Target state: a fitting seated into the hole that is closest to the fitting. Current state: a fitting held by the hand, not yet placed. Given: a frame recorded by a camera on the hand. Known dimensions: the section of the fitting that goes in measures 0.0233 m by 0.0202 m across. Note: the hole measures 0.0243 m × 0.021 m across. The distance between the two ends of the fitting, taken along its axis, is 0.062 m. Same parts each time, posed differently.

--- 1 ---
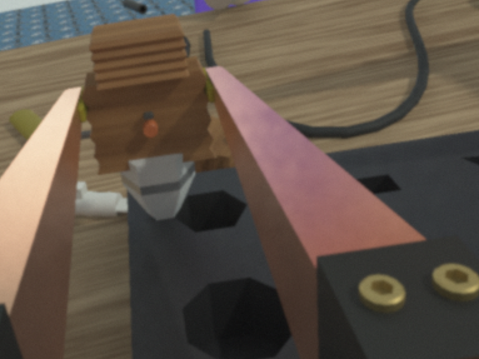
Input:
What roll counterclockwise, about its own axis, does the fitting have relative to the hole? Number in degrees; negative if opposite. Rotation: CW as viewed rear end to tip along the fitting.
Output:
0

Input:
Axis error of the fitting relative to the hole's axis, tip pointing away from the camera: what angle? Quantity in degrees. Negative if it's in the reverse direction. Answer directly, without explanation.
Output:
0

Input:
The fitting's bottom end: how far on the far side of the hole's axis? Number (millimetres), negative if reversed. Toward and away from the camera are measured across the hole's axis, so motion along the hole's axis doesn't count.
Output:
+2.8

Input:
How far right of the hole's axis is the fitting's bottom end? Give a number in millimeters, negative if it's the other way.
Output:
-14.7

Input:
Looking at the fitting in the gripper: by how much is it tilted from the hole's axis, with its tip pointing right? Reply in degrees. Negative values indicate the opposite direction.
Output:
0
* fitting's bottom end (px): (164, 211)
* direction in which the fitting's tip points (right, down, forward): [0.14, 0.90, 0.42]

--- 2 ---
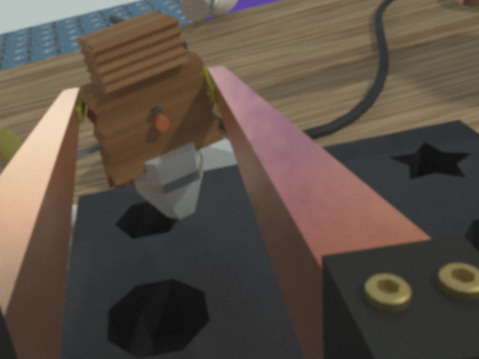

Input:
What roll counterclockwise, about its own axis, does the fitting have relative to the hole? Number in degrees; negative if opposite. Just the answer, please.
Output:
+17

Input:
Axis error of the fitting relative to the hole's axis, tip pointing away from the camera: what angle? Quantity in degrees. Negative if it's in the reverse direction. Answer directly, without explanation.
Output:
-2

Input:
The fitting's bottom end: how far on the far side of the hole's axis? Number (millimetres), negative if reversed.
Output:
-9.8

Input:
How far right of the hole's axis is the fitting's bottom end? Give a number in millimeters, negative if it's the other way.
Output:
+11.0

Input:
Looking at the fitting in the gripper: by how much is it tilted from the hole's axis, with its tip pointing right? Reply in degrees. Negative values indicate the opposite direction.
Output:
+5
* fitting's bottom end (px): (181, 209)
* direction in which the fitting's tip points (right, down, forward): [0.28, 0.89, 0.37]

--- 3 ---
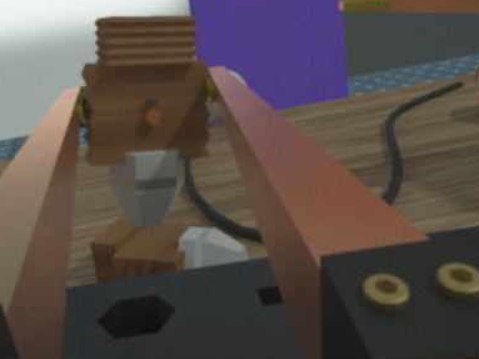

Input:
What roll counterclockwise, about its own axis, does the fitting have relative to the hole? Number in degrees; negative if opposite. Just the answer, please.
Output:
+14

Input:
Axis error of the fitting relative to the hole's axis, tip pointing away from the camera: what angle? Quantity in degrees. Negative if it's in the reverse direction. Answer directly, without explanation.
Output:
-2

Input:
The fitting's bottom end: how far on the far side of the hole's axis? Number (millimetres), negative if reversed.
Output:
+8.9

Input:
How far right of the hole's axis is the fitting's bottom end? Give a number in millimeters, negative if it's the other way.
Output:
+8.1

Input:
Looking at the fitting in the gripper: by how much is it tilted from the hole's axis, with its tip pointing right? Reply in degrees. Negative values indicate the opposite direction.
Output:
-7
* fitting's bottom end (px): (148, 222)
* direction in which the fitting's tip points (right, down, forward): [0.02, 0.99, 0.17]

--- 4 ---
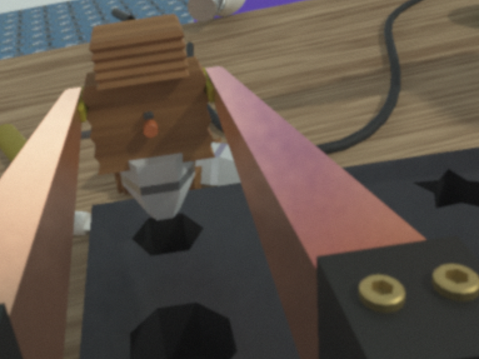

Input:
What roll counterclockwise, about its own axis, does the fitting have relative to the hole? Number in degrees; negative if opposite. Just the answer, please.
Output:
0

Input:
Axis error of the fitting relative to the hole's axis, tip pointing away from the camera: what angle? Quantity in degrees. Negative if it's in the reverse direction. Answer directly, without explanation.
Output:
0

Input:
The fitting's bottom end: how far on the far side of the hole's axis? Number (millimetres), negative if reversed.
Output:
0.0

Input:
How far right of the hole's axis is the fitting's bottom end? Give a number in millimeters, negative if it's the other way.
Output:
0.0

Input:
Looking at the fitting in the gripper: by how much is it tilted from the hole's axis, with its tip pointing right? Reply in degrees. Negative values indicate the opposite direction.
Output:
0
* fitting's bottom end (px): (164, 211)
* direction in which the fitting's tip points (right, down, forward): [0.14, 0.90, 0.42]
